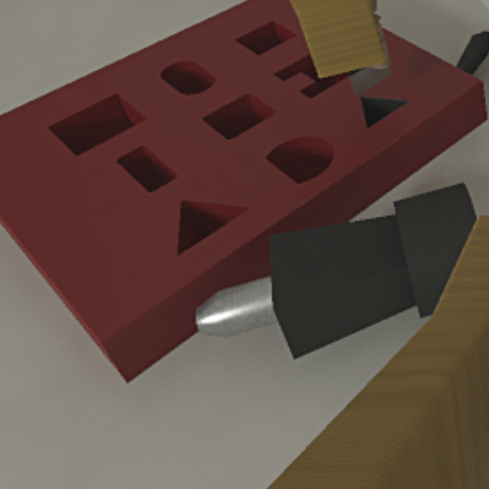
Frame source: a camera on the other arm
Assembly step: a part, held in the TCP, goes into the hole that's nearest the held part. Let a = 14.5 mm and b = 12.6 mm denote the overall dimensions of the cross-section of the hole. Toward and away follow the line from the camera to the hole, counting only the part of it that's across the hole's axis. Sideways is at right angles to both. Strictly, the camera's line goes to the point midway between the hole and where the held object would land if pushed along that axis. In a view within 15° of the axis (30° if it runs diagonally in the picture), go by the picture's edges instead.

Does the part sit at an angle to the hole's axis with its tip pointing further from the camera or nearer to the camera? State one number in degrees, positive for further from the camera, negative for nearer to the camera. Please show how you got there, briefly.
Tip at (366, 81)
10 mm back along its center line: (357, 53)
If it were straight, that would be at (359, 53)
The difference has a component of 0.5 px further from the camera
At about 2.03 px/mm, that's 0.5 / 2.03 = 0.2 mm
Its upper end leans asin(0.2 / 10) = 1° that way, so its tip points nearer to the camera
Answer: -1
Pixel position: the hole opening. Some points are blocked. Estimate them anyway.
(379, 108)
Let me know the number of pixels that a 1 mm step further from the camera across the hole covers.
2.1
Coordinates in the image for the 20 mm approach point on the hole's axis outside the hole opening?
(366, 52)
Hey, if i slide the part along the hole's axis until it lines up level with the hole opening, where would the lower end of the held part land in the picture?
(372, 106)
